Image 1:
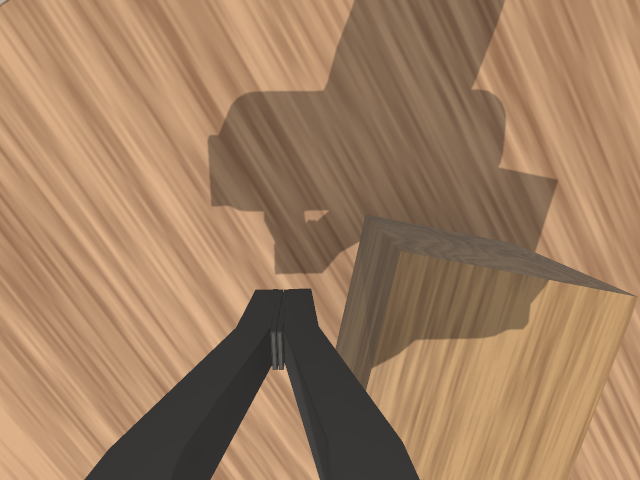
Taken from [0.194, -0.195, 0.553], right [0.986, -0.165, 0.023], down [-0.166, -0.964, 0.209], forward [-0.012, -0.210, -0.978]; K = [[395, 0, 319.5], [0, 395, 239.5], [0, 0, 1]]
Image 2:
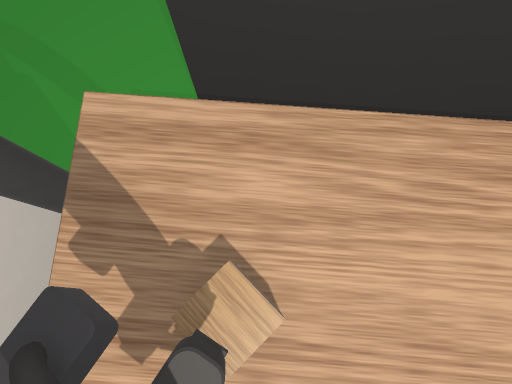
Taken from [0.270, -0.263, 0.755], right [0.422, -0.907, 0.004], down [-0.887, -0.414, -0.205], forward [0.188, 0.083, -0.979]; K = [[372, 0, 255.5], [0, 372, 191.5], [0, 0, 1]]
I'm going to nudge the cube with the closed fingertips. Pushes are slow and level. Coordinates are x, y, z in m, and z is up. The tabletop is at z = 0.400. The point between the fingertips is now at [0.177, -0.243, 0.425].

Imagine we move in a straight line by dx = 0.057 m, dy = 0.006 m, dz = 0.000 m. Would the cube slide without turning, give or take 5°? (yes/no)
no

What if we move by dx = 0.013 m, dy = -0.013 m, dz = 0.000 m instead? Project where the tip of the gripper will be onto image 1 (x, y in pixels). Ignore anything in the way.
[328, 334]

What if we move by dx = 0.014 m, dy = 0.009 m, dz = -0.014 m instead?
[319, 264]
